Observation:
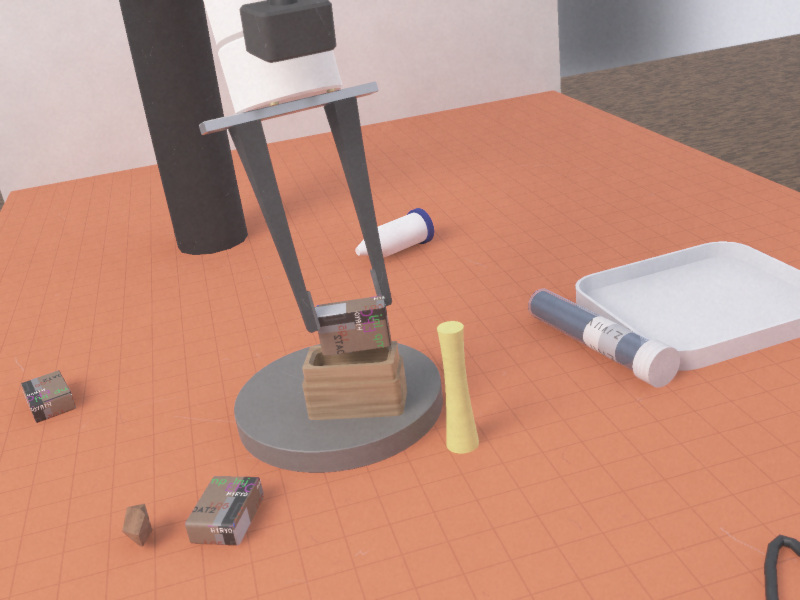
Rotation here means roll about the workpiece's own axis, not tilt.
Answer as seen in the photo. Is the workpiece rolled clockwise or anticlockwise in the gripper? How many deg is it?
26° clockwise

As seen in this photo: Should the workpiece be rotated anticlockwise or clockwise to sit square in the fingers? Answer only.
anticlockwise

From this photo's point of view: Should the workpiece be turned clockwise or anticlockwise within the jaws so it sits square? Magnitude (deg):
26° anticlockwise
